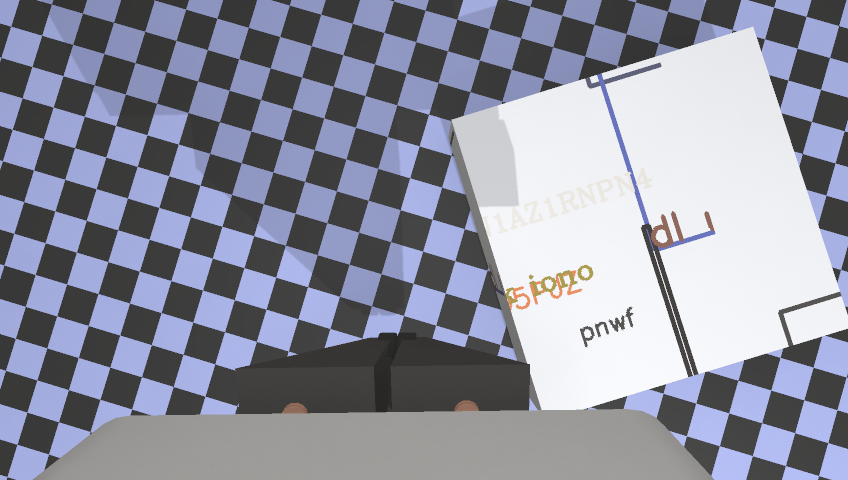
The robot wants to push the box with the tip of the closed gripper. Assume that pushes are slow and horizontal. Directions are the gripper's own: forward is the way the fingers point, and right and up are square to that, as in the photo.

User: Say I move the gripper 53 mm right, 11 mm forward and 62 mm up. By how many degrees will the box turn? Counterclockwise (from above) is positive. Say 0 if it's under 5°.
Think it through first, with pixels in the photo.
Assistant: The push goes from [398, 357] to [561, 153].
In the photo, it goes mostly up.
The center of mass is at [632, 224]. Projected to the push's height, it's at [637, 223].
The push's line passes left of the center of mass.
Pushing up, left of the center of mass, turns it clockwise.
Answer: -28

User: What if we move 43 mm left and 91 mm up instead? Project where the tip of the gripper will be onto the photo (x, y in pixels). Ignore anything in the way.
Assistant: [235, 52]

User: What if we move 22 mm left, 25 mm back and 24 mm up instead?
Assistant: [299, 311]

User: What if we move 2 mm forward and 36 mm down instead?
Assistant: [401, 456]
